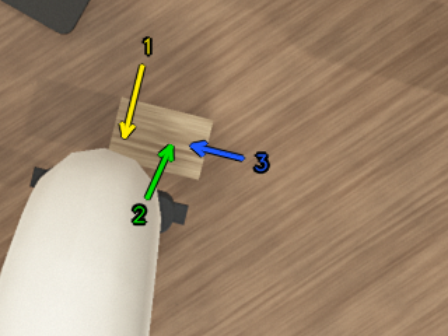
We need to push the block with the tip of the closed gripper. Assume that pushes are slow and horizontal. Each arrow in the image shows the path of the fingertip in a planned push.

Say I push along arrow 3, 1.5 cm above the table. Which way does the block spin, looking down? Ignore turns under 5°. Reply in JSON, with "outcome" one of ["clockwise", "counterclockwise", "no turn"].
{"outcome": "no turn"}

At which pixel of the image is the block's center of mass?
(160, 138)

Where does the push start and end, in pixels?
From (241, 158) to (192, 145)
